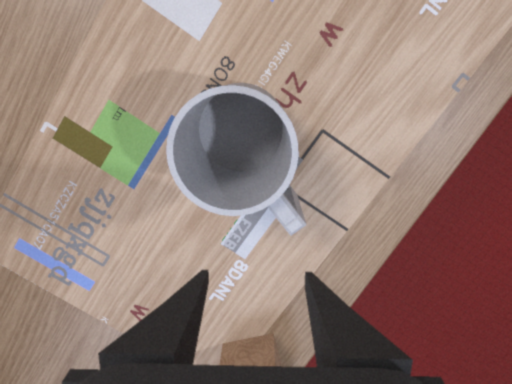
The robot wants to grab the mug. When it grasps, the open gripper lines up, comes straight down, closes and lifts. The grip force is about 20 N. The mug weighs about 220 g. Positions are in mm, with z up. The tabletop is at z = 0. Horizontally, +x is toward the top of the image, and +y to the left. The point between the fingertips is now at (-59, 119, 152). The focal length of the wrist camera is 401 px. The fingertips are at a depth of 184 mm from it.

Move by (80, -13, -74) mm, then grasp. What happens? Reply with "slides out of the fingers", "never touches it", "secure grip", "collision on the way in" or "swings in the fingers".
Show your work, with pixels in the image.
Open fingertips: (242, 90) and (318, 92)
Their height above the table: 78 mm
Way in: a finger hits the mug at (240, 93).
Answer: collision on the way in

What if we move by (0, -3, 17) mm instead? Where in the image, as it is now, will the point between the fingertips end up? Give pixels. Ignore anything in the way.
(264, 296)

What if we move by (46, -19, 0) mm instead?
(301, 179)
